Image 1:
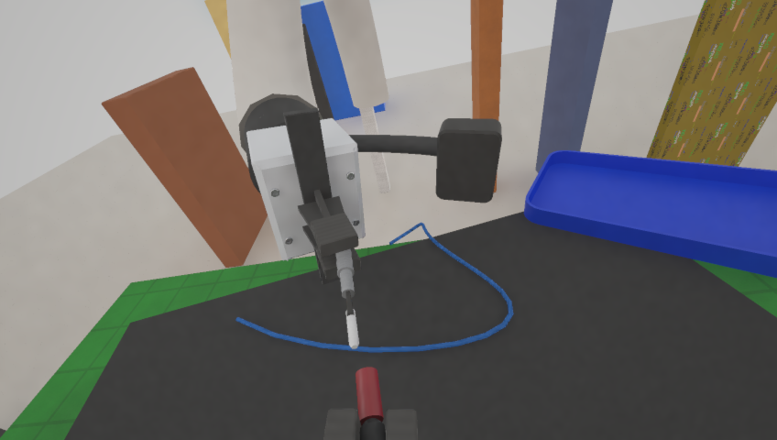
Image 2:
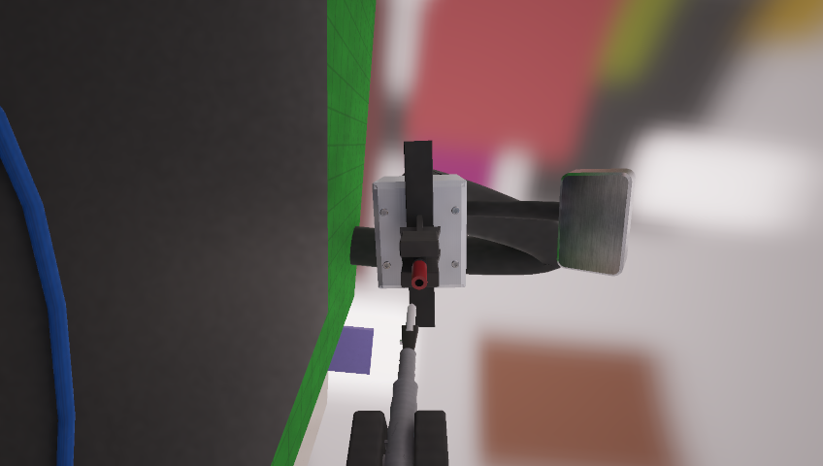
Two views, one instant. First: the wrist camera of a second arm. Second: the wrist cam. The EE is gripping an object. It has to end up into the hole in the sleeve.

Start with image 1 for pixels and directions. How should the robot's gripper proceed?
Swing the object's tail end 2.2° right, pivoting on its tip. Move the object 3.2 mm right and 3.1 mm to the near side. Then slide it straight in.

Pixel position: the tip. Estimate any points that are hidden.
[354, 347]

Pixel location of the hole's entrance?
[366, 373]

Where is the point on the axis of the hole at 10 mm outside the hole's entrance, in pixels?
[363, 344]

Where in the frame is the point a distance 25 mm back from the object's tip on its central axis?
[348, 293]

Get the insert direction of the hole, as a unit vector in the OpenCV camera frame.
[0.16, 0.57, -0.80]

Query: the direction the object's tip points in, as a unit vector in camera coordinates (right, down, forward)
[0.20, 0.55, -0.81]

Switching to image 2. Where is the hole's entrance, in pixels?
[419, 282]

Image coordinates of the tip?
[411, 305]

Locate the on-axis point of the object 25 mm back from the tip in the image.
[408, 354]

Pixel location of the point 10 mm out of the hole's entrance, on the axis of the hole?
[419, 296]

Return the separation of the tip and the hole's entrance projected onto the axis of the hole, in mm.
11.5

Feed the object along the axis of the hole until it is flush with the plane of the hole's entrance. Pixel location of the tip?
[412, 289]

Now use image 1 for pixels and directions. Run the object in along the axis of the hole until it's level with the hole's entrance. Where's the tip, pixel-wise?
[356, 379]

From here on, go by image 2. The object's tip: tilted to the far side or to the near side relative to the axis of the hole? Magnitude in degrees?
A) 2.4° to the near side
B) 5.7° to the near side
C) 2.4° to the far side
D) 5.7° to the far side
A
